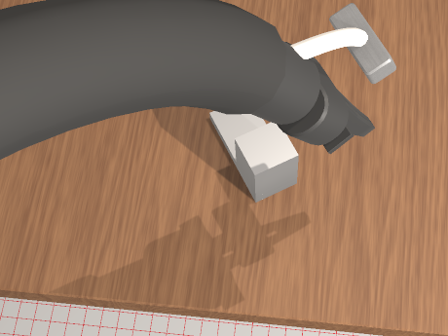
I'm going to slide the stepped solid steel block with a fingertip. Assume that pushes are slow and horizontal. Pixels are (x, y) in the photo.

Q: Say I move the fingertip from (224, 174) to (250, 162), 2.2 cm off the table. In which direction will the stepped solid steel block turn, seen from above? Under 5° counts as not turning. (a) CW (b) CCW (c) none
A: c
